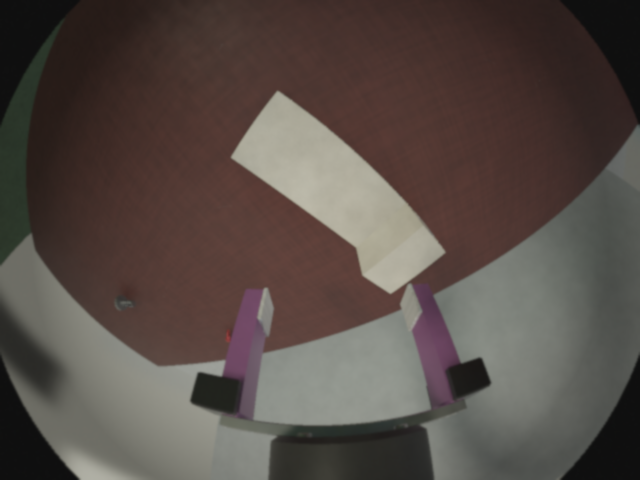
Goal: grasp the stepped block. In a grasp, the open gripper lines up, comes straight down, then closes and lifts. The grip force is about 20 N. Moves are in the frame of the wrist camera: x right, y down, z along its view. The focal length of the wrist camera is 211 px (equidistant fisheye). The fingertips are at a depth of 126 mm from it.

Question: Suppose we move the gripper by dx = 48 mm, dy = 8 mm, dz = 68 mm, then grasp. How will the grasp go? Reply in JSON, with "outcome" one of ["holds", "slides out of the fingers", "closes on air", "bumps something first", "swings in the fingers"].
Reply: {"outcome": "closes on air"}

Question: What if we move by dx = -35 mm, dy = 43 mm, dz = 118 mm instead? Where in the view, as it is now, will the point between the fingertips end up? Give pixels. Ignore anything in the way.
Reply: (300, 306)

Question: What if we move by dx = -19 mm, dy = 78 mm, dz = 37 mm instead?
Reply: (311, 368)

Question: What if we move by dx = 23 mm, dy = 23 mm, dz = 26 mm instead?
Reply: (365, 317)

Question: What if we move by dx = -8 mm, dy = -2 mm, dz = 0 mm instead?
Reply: (325, 294)
